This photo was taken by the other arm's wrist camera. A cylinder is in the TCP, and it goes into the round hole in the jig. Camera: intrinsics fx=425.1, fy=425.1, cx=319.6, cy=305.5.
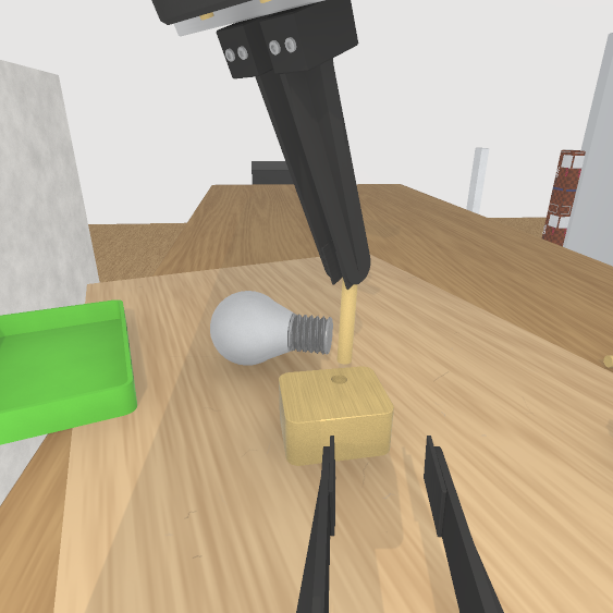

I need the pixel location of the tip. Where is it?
[344, 360]
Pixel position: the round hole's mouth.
[339, 379]
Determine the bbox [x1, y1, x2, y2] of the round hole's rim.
[331, 374, 347, 383]
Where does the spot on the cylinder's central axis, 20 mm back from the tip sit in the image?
[346, 328]
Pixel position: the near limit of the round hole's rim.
[339, 383]
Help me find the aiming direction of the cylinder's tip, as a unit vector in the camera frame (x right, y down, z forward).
[-0.04, 0.93, 0.35]
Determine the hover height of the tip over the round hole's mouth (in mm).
5
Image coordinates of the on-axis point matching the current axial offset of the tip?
[339, 371]
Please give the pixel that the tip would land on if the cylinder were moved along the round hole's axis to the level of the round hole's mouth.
[344, 368]
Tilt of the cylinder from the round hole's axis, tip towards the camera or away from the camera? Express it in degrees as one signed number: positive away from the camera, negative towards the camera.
-2
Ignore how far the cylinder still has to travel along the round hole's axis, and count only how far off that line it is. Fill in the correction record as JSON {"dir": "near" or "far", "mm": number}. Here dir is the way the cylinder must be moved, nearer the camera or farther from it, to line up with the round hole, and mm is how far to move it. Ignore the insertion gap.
{"dir": "near", "mm": 12}
